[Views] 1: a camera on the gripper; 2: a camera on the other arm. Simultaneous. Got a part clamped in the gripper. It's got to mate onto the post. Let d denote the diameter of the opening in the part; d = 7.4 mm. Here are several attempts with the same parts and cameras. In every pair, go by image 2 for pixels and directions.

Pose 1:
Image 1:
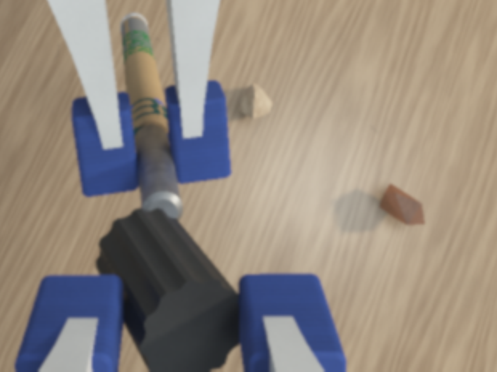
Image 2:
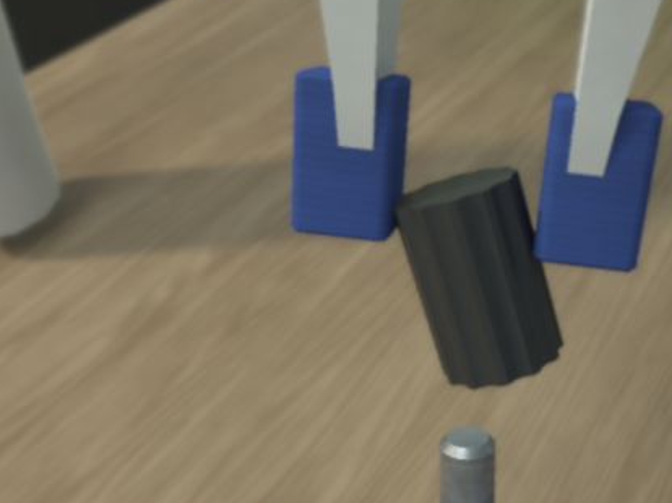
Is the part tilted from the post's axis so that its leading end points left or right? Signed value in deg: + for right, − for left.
16

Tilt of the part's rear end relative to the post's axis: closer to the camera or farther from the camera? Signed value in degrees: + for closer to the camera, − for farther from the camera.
-1

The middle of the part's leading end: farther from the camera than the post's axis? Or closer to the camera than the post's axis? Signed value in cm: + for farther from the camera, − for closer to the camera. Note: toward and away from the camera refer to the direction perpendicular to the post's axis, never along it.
0.08

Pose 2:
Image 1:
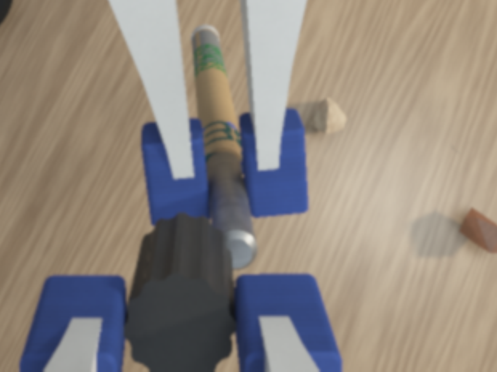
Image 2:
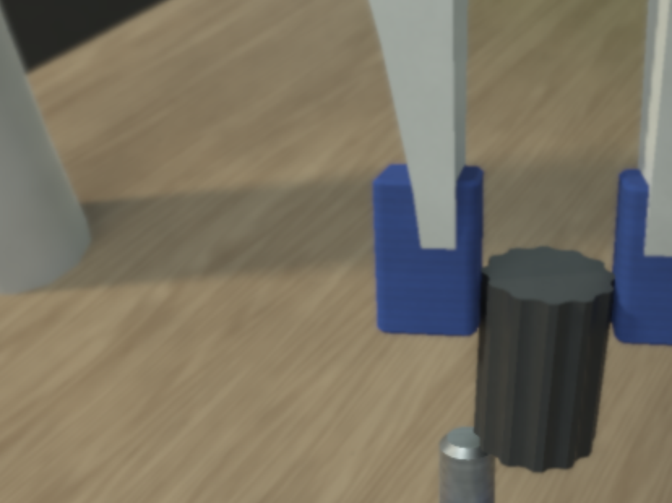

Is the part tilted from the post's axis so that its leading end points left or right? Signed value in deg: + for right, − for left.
-2

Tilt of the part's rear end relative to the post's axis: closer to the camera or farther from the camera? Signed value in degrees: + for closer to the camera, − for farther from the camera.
7

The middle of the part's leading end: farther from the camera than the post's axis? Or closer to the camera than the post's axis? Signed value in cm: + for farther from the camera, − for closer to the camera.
-0.02

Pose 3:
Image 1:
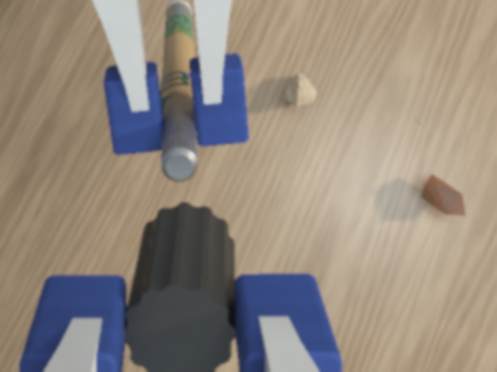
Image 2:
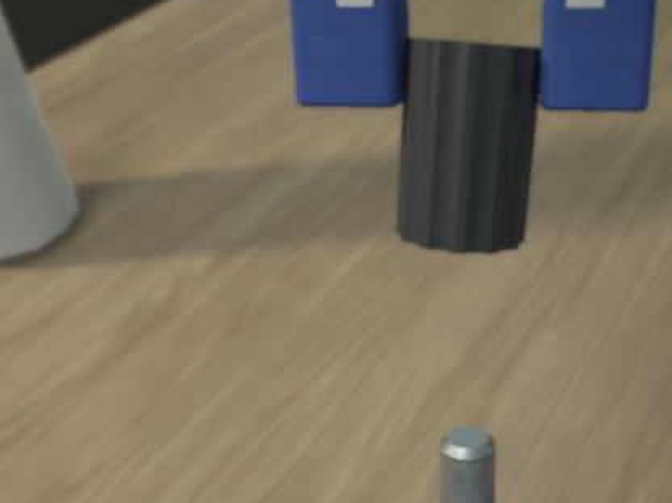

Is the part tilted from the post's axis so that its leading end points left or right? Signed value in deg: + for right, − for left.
-4

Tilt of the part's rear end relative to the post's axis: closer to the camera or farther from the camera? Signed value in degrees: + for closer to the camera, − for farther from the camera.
-1

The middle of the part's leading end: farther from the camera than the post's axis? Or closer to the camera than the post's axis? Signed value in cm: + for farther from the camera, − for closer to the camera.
0.22

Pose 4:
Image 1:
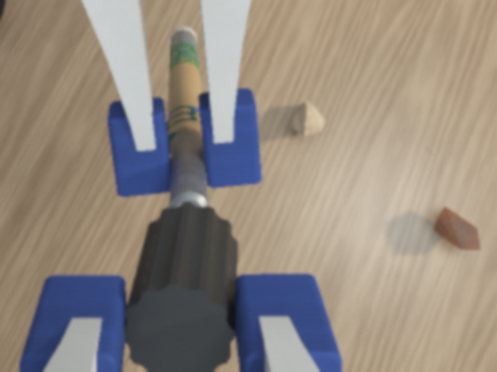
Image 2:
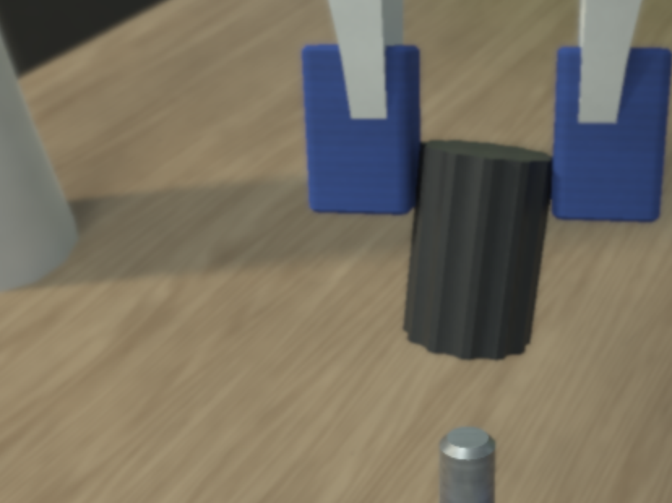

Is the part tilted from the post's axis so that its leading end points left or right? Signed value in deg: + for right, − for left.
-6

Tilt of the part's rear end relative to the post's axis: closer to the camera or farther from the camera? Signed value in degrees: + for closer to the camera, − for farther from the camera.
-3

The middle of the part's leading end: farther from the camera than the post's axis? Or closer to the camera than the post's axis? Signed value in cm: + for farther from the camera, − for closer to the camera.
-0.12

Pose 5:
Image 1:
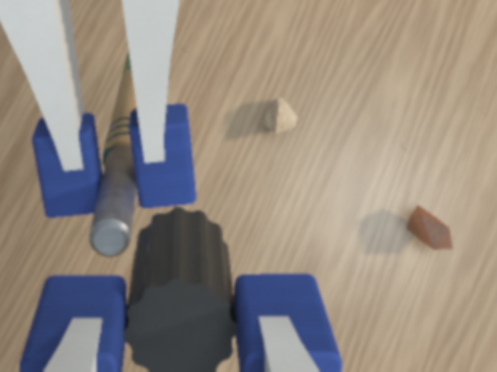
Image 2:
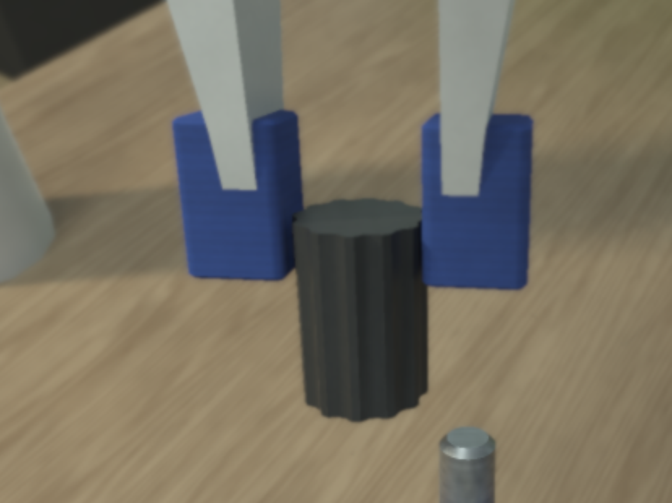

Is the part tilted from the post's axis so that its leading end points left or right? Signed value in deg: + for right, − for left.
0

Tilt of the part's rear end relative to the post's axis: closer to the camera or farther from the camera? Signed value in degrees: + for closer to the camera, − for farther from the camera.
2
